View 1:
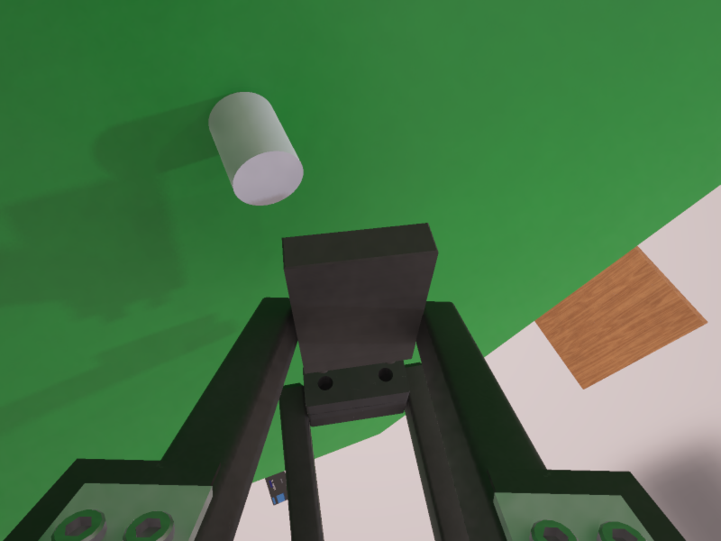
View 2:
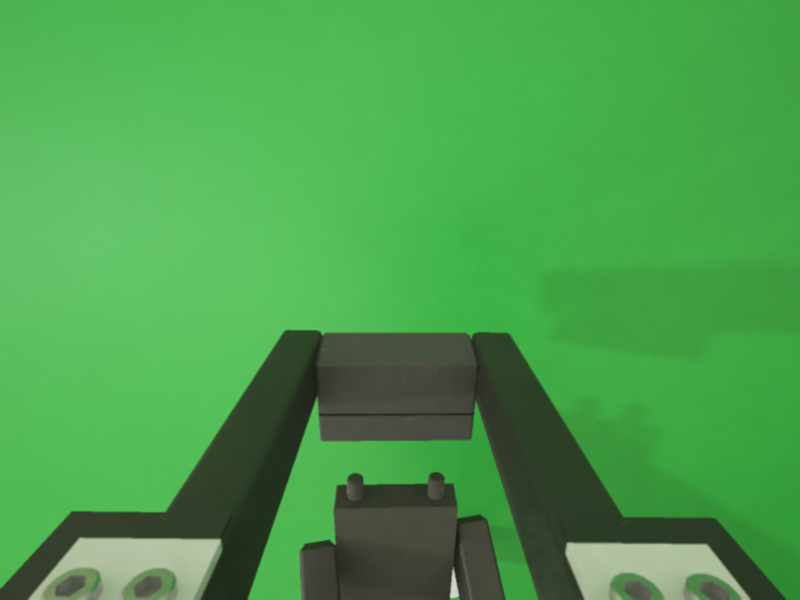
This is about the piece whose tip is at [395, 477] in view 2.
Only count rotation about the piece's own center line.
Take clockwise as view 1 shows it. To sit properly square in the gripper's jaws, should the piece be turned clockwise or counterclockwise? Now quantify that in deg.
10.0° clockwise

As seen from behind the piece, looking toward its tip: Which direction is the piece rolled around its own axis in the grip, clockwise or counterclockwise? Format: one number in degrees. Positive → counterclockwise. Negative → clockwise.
+10.0

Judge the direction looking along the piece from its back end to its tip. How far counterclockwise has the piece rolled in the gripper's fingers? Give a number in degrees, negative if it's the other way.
+10.0

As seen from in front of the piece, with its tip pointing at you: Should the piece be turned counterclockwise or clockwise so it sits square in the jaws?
Counterclockwise
